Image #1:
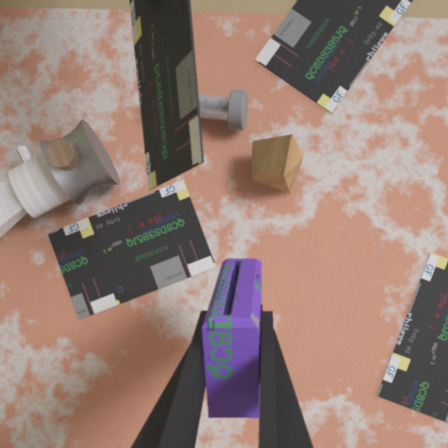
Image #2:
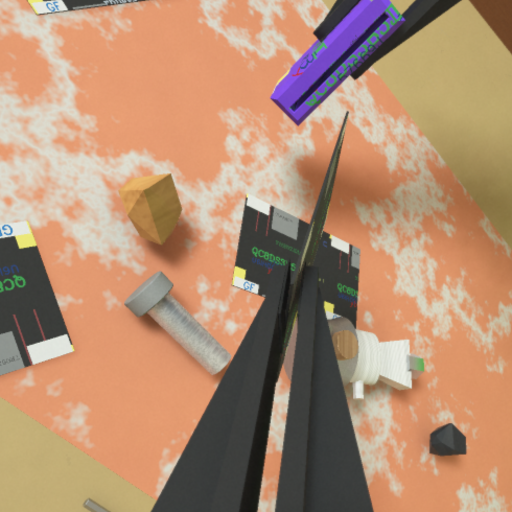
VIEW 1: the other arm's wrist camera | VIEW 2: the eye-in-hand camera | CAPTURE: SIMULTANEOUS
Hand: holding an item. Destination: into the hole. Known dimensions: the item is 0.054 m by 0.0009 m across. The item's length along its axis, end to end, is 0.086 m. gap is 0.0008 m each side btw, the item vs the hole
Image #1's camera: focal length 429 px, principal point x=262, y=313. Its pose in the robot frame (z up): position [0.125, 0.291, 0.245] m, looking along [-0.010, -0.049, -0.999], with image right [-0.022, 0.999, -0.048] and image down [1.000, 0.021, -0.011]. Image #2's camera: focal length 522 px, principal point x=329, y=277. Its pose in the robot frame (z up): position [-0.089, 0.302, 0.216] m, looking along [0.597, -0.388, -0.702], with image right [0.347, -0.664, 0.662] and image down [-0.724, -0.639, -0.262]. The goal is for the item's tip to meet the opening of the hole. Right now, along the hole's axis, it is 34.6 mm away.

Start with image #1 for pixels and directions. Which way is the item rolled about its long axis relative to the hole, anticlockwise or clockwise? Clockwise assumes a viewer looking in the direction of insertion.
anticlockwise

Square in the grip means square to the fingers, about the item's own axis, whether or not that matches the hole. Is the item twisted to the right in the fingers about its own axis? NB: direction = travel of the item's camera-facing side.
no

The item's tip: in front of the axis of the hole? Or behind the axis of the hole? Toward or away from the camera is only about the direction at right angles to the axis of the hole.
behind

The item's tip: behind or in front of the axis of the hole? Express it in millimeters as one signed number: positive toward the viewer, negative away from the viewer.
-26.8

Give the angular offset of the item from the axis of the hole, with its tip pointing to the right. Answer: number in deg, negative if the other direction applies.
1

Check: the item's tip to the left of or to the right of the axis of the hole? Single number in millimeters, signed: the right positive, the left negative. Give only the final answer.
-20.5

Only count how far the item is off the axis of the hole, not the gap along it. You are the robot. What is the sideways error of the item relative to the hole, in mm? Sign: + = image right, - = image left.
-20.5 mm

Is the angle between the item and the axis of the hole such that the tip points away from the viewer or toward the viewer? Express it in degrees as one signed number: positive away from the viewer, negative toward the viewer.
-19

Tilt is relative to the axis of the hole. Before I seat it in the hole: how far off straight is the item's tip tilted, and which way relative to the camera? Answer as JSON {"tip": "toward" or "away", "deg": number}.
{"tip": "toward", "deg": 19}
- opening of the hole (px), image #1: x=233, y=282
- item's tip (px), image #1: x=172, y=178
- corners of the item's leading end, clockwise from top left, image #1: x=149, y=189, x=200, y=163, x=202, y=163, x=151, y=190
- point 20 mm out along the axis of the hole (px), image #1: x=231, y=230
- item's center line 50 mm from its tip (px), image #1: x=159, y=41
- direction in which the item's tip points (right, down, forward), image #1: [0.07, 0.99, 0.12]
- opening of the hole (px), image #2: x=337, y=64
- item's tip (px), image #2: x=336, y=168
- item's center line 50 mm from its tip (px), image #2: x=309, y=255
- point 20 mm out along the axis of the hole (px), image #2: x=336, y=74
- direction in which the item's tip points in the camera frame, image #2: [0.19, -0.73, 0.65]
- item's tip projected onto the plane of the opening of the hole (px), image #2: x=336, y=141
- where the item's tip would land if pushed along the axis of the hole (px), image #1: x=180, y=262

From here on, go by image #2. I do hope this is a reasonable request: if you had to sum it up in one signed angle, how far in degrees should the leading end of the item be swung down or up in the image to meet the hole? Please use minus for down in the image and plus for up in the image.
-16°

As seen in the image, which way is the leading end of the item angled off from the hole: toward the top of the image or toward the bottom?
top
